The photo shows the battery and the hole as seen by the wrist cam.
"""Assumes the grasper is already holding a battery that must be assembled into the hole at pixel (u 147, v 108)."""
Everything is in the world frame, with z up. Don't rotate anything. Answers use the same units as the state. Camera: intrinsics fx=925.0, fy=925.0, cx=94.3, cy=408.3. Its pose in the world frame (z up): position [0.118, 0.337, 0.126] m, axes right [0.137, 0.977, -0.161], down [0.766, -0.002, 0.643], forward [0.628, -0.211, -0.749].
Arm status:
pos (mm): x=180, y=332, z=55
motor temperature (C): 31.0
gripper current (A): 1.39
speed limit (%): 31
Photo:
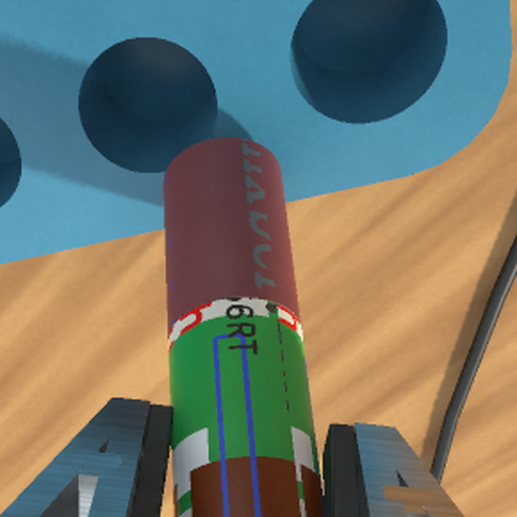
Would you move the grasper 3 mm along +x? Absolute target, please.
x=183, y=332, z=55
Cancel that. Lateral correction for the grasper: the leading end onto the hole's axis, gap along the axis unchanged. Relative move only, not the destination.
x=-9, y=-9, z=0
